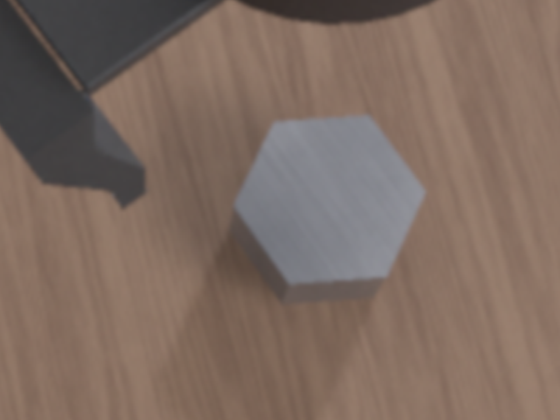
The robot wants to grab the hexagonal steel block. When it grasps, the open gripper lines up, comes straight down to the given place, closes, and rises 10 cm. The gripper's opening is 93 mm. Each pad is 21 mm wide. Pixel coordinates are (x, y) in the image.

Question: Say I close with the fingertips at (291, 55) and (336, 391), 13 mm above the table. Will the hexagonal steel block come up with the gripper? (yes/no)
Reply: yes
